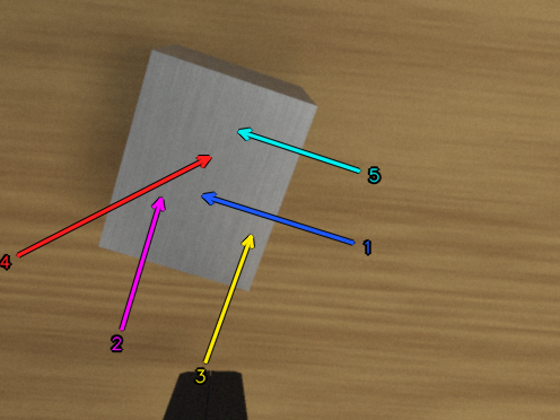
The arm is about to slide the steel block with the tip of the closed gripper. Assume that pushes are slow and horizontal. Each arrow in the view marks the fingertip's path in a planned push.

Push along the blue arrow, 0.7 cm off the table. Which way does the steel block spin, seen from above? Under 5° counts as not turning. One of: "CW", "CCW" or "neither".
CW
